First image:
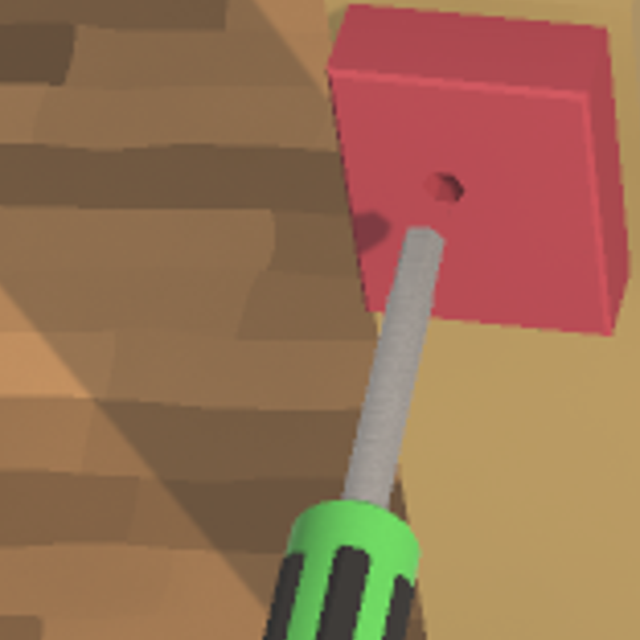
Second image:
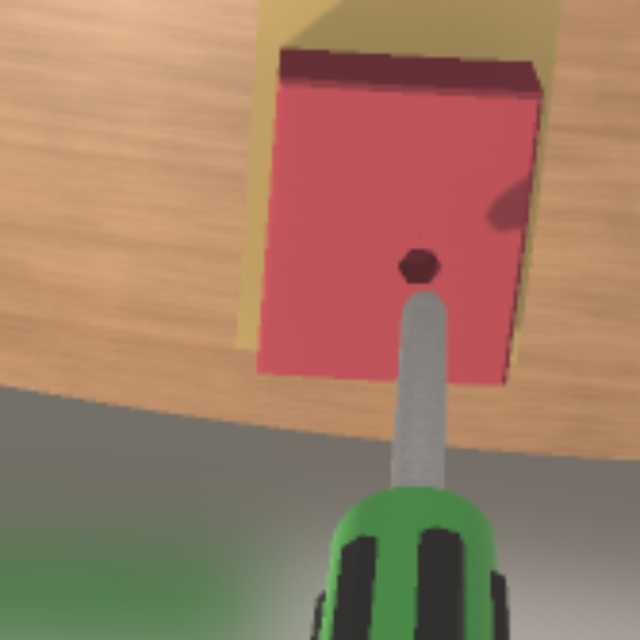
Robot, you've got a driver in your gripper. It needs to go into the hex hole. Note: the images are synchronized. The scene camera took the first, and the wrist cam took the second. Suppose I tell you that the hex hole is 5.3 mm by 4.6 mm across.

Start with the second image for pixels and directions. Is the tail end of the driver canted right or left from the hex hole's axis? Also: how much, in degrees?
Left, 4°
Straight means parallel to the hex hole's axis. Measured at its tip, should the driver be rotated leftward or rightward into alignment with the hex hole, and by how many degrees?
Leftward, 4°
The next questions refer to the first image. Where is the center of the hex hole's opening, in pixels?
(443,187)
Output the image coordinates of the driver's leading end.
(424,239)
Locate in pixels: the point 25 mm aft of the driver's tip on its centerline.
(389,395)
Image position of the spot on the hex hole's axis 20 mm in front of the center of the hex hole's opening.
(404,308)
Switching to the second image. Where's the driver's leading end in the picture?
(424,307)
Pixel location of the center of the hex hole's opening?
(419,266)
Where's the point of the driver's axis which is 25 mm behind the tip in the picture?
(420,420)
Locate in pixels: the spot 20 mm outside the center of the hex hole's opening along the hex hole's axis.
(429,346)
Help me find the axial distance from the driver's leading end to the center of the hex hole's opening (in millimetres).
9.4 mm
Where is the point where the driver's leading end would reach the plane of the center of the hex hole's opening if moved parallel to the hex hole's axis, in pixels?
(419,271)
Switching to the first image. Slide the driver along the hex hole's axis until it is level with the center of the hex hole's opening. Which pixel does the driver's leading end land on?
(442,183)
